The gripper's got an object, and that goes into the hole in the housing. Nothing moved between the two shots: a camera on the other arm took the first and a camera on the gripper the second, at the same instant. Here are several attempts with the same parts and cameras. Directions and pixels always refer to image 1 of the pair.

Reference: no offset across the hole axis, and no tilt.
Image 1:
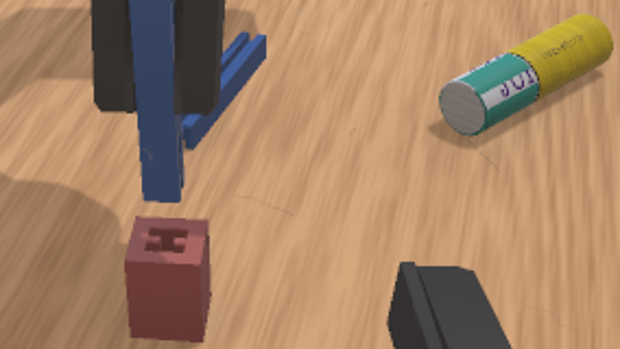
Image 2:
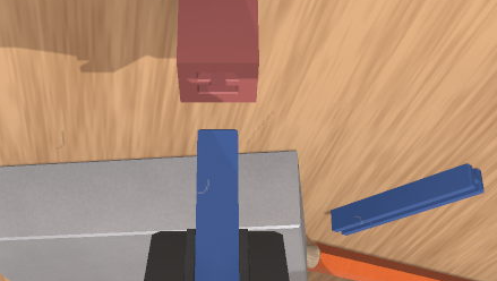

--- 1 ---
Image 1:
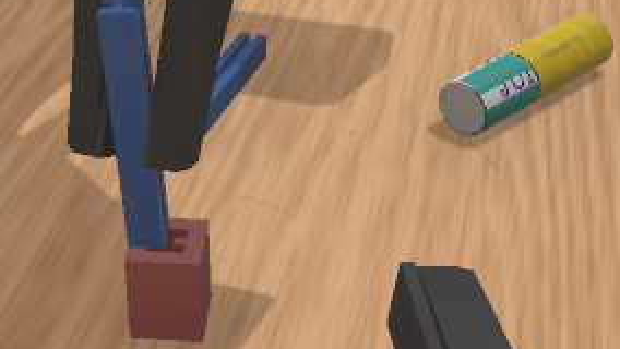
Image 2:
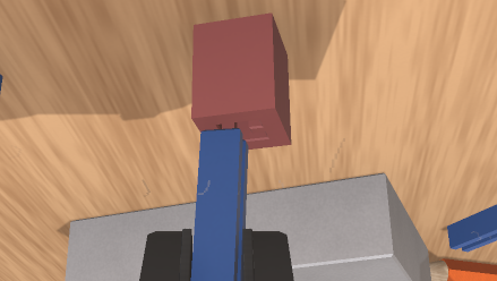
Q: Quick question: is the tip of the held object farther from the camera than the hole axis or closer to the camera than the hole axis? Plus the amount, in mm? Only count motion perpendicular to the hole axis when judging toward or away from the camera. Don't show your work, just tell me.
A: 0.3 mm farther
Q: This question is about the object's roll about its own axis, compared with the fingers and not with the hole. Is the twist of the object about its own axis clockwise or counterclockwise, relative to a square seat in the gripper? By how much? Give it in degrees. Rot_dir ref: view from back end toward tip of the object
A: 13° counterclockwise
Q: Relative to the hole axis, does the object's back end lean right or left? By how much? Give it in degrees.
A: 3° left
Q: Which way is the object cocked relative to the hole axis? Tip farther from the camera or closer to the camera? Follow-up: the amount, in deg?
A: 0°
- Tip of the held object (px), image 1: [149, 238]
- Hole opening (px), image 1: [166, 239]

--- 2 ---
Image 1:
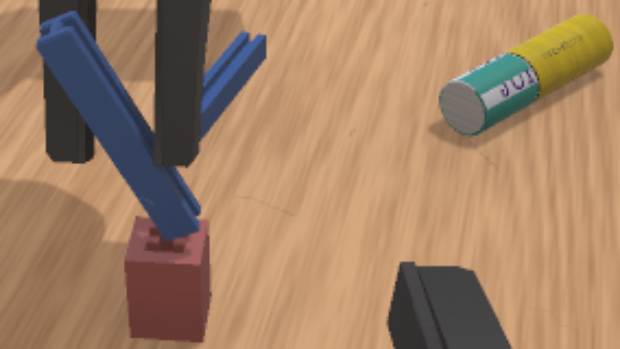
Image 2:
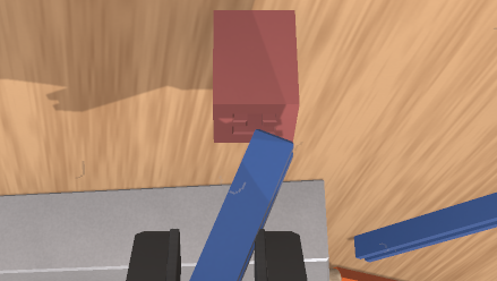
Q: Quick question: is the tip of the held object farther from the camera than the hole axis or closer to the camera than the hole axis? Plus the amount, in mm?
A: 0.3 mm closer
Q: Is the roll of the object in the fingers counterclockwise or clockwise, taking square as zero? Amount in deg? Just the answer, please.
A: 4° counterclockwise
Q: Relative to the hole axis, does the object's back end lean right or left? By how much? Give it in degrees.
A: 24° left
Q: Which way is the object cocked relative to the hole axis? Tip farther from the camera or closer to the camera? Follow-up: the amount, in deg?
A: 5° farther
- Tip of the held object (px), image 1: [184, 225]
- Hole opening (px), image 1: [166, 239]

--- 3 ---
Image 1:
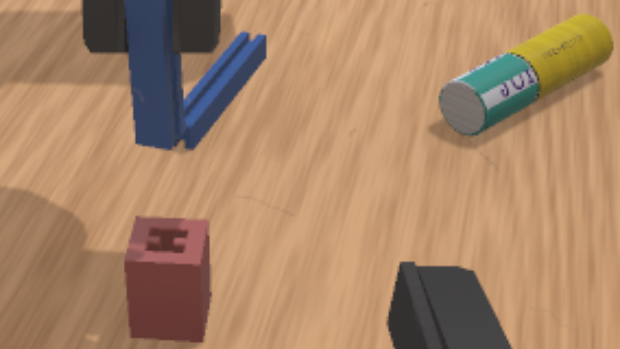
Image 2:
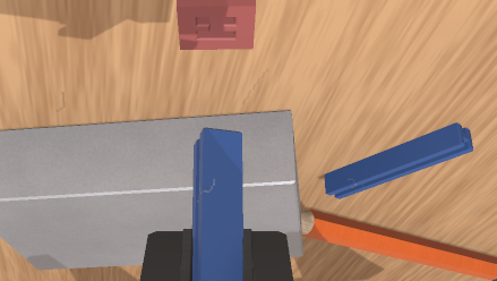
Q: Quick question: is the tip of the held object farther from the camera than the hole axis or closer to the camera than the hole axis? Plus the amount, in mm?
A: 0.1 mm farther
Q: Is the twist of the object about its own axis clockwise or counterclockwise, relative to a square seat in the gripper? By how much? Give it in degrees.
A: 15° clockwise
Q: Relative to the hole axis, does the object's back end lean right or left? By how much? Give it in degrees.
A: 1° left
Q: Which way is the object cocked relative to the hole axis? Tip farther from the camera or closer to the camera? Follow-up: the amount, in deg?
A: 0°
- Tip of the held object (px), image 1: [160, 139]
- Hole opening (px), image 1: [166, 239]
